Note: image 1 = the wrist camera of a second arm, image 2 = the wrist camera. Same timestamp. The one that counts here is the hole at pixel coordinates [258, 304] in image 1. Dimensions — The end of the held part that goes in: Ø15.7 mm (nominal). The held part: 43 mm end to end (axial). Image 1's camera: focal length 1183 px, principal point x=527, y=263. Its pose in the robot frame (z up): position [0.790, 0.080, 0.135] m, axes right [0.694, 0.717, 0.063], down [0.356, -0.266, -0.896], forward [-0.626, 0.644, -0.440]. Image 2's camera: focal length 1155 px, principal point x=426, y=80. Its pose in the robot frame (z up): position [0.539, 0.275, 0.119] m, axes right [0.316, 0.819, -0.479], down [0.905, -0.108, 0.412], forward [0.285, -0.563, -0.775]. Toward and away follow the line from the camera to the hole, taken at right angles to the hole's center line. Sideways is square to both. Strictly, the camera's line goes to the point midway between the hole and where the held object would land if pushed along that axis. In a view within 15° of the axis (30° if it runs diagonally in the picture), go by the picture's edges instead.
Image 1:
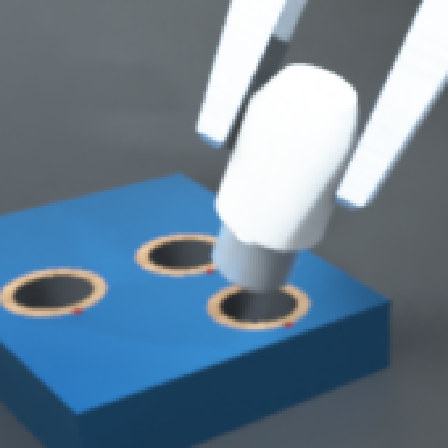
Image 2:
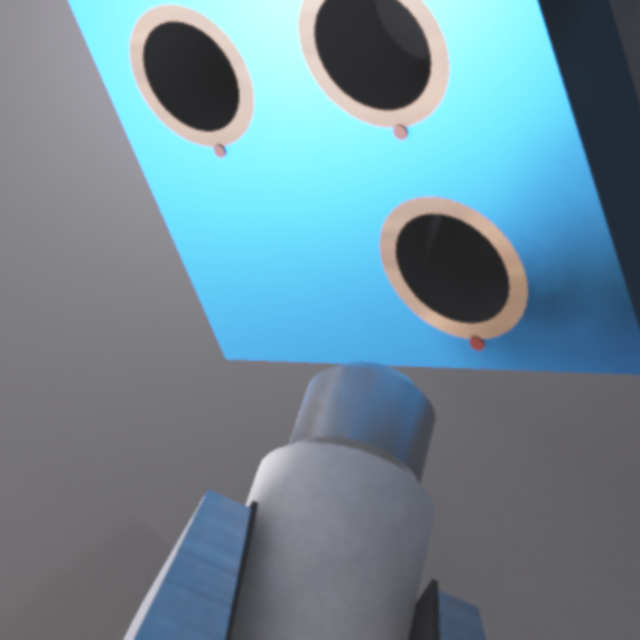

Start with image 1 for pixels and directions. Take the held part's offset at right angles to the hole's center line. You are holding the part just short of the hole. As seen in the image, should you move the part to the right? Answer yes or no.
Yes
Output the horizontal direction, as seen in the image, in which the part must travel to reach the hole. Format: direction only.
right
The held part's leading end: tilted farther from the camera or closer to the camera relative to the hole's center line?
Farther
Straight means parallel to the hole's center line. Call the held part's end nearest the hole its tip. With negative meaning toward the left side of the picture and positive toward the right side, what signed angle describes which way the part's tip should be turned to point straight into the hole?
+18°
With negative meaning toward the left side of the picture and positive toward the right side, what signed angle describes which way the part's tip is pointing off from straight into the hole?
-18°
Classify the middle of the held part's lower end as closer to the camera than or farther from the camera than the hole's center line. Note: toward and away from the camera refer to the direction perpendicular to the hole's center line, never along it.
Closer
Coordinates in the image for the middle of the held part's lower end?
x=249, y=273
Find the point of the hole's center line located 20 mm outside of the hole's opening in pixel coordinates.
x=255, y=216
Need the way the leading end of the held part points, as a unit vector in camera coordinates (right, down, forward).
[-0.40, 0.77, 0.49]
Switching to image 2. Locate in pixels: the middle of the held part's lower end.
x=375, y=389
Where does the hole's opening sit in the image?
x=451, y=269
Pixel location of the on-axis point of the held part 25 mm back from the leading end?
x=318, y=590
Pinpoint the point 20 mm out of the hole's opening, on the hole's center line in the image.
x=367, y=366
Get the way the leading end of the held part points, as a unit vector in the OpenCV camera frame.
[0.20, -0.65, 0.74]
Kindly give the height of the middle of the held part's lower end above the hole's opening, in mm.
12.8 mm
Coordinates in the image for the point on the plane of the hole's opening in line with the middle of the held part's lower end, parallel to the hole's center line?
x=426, y=327
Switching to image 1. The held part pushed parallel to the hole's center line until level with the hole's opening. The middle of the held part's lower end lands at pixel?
x=252, y=331
